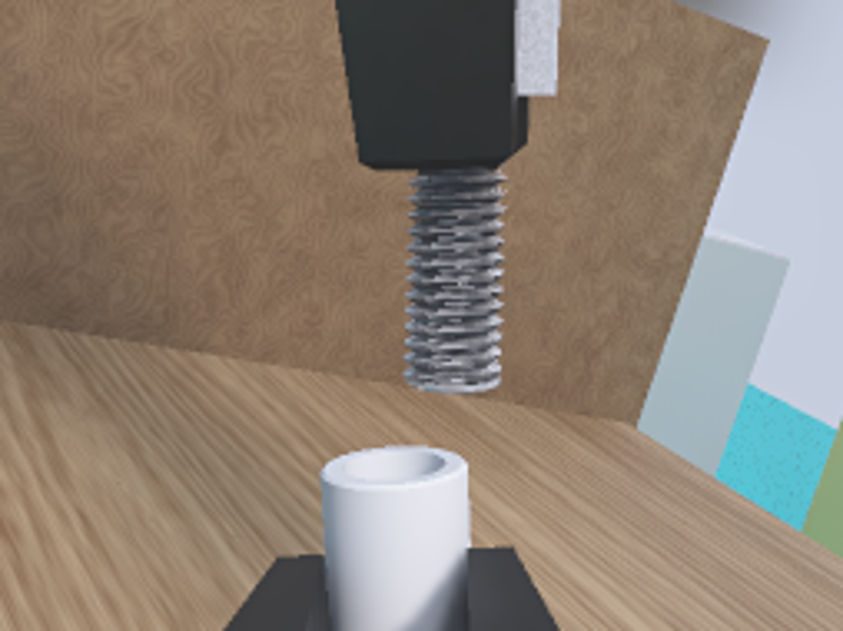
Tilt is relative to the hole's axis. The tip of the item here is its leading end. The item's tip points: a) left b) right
a
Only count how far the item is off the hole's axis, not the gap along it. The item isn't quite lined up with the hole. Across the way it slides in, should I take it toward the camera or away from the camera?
away
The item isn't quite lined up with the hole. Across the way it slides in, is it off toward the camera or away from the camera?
toward
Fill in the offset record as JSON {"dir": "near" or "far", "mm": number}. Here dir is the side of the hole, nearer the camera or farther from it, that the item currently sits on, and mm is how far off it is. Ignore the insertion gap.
{"dir": "near", "mm": 2.5}
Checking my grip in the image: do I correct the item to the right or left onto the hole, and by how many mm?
Left, 6.3 mm
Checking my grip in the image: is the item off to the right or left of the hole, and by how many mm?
Right, 6.3 mm
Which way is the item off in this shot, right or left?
It's off to the right.
